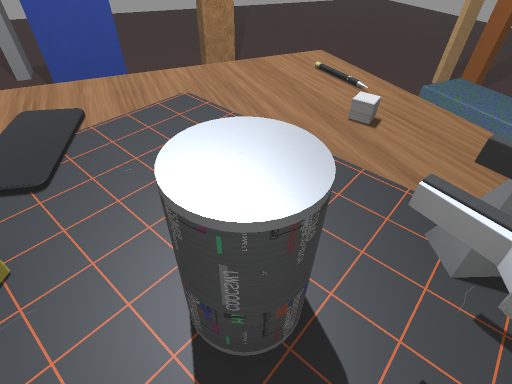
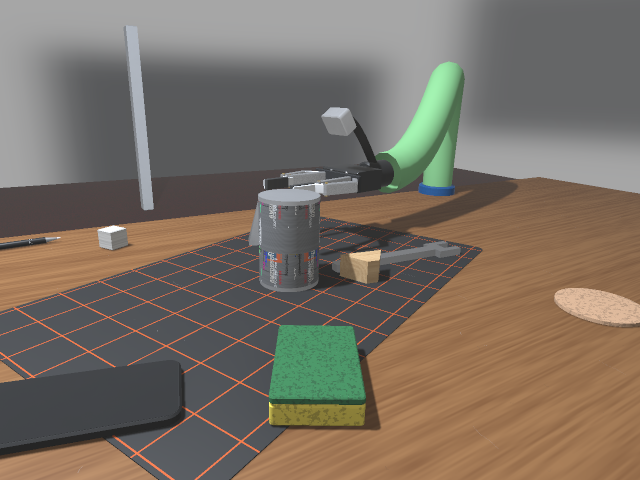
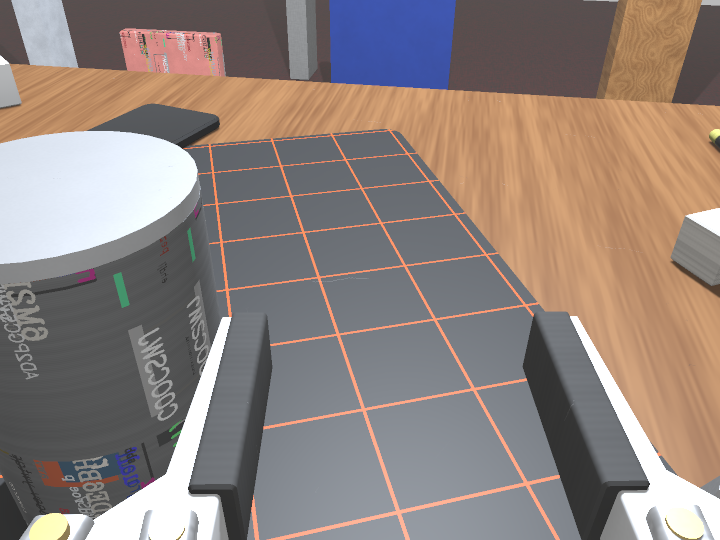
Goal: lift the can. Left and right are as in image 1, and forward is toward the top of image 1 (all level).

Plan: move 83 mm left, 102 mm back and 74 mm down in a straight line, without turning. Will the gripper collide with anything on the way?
Yes.
